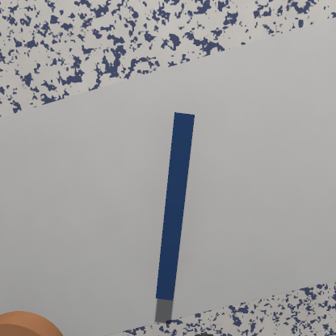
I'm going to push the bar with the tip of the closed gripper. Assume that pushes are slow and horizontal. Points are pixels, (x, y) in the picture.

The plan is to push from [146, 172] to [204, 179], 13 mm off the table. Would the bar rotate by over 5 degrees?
Yes
